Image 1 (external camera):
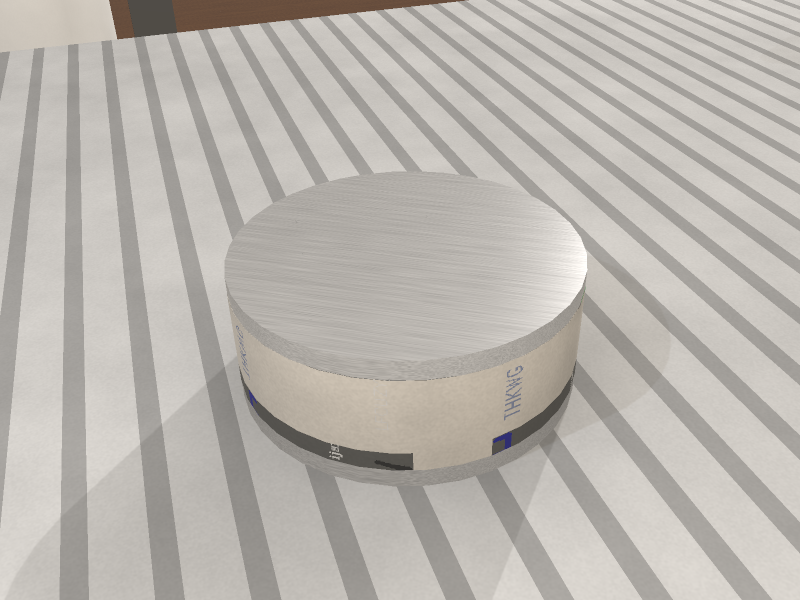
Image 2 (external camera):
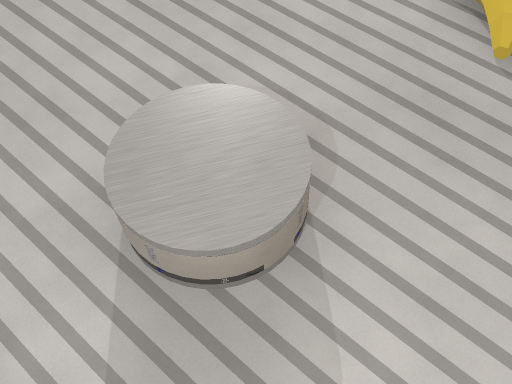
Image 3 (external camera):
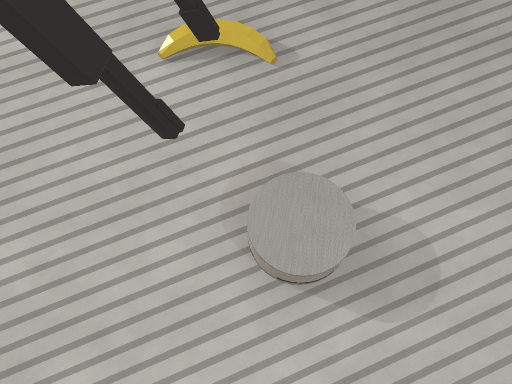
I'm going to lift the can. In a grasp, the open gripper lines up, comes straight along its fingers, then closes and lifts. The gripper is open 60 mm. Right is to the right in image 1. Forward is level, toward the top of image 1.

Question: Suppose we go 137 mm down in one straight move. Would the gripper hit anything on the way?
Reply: No
